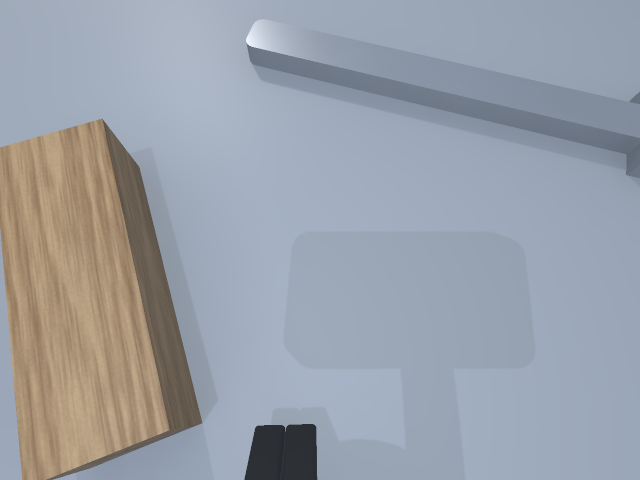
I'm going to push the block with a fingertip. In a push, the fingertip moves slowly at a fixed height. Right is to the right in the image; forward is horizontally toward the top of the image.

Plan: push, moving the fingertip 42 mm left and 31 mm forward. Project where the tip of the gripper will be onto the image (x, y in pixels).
(151, 327)

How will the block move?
It slides, and turns clockwise by about 15° (seen from above).
